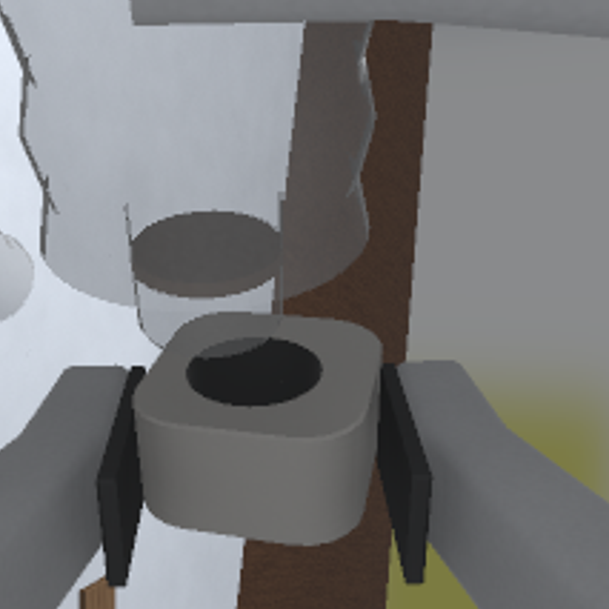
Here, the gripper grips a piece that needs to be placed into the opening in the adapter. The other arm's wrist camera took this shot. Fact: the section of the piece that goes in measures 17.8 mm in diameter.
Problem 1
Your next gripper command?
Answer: Tilt the piece's tail end 6 deg away from the camera, pivoting on its tip. Shift the piece 5 mm right and 5 mm away from the camera. Then push it straight in.
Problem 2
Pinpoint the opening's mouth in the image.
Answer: x=254, y=369
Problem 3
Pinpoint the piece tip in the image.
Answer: x=211, y=318
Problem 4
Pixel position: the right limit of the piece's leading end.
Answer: x=279, y=315
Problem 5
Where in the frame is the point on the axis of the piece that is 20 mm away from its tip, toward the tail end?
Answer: x=201, y=165
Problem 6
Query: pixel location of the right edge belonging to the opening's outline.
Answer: x=322, y=366
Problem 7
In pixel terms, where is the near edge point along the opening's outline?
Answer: x=257, y=406
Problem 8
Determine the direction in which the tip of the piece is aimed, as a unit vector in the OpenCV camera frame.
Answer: [0.02, 0.84, 0.55]
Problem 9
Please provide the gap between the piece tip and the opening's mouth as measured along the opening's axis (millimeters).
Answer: 10
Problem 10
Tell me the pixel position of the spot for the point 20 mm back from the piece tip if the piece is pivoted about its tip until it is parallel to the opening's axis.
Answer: x=201, y=159
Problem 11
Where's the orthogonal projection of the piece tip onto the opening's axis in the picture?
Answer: x=251, y=299
